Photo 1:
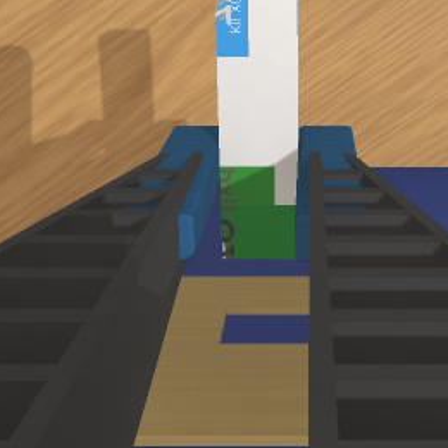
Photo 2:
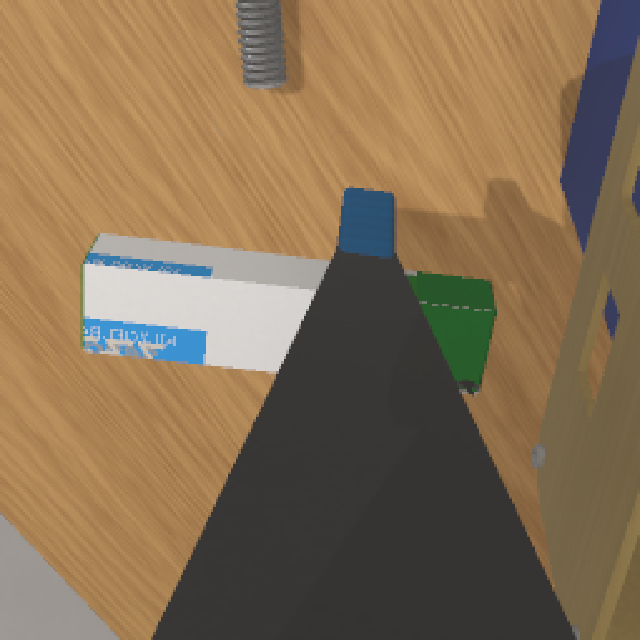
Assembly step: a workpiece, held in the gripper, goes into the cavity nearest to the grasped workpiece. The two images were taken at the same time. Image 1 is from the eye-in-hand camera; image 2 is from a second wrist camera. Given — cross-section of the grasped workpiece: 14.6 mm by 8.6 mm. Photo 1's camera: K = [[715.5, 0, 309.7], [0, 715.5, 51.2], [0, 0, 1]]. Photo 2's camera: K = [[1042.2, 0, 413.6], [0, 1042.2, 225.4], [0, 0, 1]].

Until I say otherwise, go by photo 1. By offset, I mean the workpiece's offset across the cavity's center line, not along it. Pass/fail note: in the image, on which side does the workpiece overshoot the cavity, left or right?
Left

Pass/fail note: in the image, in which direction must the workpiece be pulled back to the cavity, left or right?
Right

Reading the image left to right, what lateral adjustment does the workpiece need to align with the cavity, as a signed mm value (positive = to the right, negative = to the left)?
+1 mm
